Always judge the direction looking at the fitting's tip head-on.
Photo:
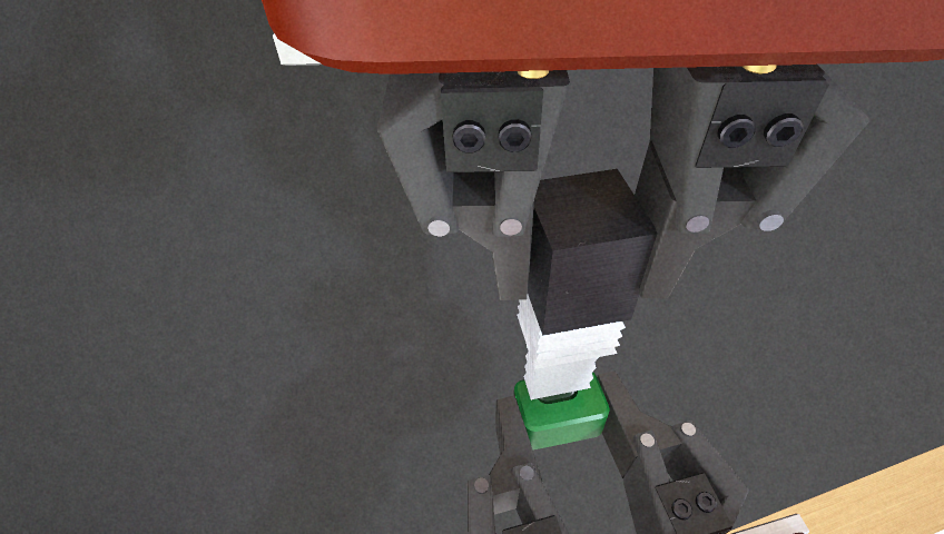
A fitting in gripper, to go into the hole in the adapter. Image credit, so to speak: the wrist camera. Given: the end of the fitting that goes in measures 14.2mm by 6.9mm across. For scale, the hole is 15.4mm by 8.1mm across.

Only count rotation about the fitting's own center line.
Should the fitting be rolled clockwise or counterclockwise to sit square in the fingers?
counterclockwise
